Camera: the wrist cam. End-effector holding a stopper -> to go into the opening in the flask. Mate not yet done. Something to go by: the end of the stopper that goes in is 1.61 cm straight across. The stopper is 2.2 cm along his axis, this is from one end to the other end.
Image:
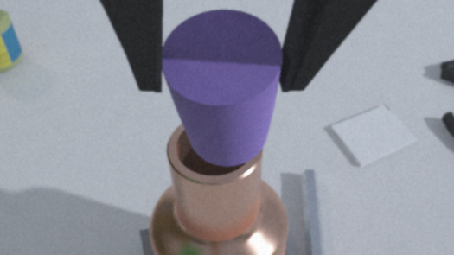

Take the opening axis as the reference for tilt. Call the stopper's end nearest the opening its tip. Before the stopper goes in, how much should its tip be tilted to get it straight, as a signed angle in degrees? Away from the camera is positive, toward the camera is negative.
-14.6°
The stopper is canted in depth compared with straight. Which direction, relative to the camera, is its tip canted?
Away from the camera
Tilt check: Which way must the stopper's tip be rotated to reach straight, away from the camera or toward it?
The tip must be rotated 14.6° toward the camera.
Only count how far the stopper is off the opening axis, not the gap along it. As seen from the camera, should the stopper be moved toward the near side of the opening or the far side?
far
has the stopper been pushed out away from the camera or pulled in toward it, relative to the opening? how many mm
pulled in toward the camera, 7.1 mm
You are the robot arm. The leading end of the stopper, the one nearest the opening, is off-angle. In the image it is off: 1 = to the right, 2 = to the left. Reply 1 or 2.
1
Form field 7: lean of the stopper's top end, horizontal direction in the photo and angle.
Left, 1.9°
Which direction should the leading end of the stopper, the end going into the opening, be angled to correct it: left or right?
left
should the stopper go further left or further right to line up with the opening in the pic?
further left
